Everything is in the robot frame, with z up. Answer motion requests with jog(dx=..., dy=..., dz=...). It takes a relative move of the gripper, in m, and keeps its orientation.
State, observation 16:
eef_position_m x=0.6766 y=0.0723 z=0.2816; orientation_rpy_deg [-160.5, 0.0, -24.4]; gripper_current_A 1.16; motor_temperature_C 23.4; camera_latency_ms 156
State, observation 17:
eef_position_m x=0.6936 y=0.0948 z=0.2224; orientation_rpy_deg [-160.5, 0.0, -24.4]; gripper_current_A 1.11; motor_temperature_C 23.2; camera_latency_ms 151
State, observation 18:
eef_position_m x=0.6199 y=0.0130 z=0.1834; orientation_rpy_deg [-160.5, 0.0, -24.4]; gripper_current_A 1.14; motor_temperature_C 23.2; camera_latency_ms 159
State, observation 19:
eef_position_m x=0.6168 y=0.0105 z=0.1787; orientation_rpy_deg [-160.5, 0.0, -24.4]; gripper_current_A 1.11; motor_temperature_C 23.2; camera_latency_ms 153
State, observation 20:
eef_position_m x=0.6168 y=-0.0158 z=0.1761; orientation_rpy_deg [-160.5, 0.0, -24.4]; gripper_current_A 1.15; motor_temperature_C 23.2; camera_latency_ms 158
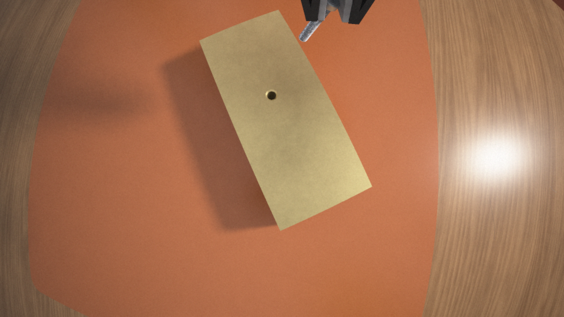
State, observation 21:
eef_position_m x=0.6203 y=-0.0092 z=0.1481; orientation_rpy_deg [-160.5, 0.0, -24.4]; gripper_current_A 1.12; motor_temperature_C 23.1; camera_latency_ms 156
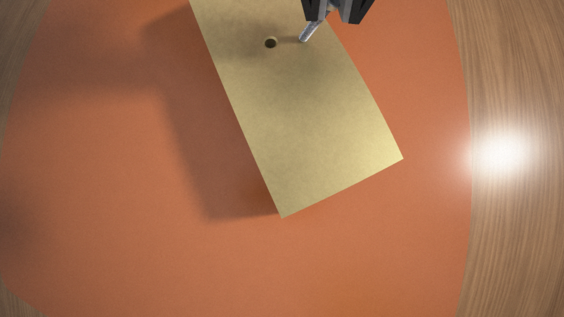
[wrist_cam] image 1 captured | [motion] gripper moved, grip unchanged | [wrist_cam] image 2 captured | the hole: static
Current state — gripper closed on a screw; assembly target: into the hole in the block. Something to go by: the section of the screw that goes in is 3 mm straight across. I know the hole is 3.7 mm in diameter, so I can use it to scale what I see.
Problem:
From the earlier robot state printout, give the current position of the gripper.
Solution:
x=0.6203 y=-0.0092 z=0.1481

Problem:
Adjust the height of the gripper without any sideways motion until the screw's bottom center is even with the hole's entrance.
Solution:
jog(dx=0.0000, dy=0.0000, dz=-0.0006)

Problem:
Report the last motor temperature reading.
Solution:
23.1 C
